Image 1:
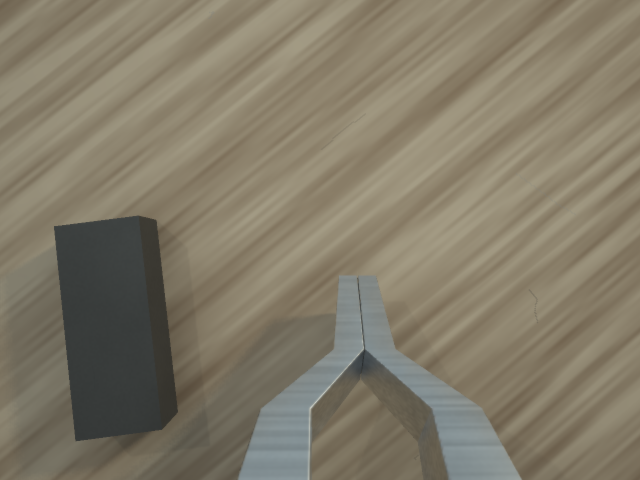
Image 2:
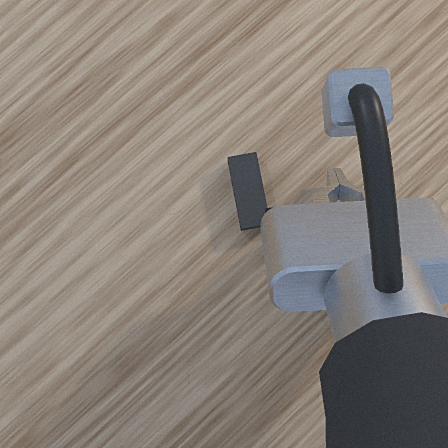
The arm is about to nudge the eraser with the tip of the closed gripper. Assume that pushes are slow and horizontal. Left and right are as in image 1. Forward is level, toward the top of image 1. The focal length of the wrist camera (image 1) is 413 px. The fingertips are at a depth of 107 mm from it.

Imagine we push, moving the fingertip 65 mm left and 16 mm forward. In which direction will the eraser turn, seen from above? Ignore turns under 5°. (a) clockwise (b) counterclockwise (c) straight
b

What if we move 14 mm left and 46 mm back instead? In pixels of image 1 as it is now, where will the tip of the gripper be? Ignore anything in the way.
[301, 474]

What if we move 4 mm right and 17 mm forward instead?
[372, 228]

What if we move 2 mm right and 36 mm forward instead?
[361, 154]
